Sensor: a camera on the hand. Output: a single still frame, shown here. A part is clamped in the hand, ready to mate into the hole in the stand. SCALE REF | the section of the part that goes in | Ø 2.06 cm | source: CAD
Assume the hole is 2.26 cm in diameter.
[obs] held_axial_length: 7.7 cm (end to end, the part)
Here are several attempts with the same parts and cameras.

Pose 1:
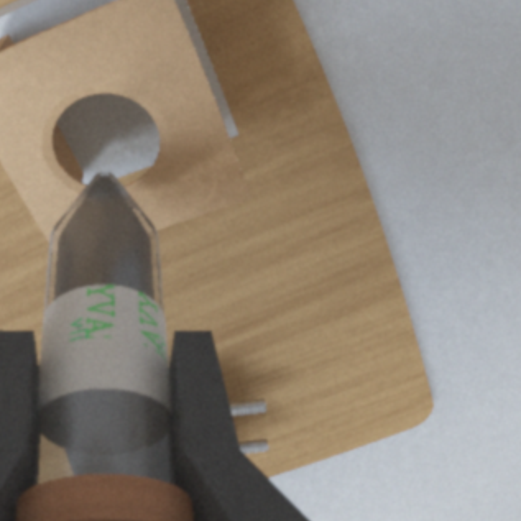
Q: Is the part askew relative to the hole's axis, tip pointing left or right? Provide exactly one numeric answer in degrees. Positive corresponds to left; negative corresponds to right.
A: 3.0
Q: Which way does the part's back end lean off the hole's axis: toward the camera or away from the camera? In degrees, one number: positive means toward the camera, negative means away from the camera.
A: -10.0
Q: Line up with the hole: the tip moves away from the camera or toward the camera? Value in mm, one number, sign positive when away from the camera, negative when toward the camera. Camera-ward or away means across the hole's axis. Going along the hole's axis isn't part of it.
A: -7
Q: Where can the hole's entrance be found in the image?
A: x=105, y=144
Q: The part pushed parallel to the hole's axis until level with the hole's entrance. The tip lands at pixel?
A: x=105, y=172

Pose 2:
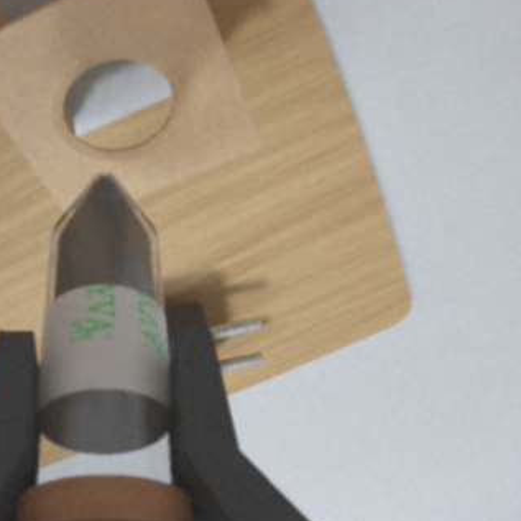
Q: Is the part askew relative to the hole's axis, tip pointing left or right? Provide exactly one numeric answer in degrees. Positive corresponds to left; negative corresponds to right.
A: -6.6
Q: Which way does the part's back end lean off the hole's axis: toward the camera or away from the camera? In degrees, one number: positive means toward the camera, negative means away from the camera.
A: 1.4
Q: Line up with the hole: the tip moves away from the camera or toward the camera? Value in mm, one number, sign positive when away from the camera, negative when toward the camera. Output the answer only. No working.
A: -13
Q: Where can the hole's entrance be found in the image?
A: x=119, y=109
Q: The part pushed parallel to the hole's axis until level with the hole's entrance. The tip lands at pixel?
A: x=101, y=162
